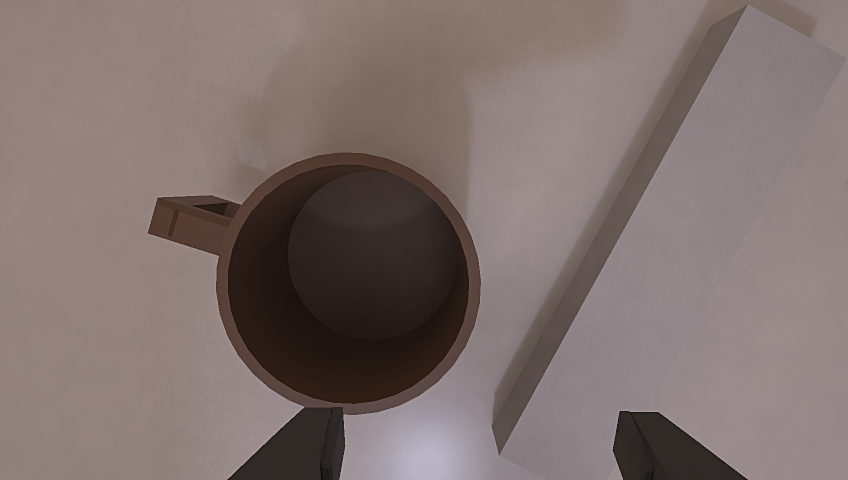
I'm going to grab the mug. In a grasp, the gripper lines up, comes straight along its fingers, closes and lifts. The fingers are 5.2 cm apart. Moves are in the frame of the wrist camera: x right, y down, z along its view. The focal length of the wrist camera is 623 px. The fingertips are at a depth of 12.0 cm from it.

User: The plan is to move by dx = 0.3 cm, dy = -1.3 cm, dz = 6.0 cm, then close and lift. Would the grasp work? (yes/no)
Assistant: no

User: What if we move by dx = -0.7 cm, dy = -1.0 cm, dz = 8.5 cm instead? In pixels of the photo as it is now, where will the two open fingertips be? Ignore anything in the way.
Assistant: [354, 317] and [512, 319]
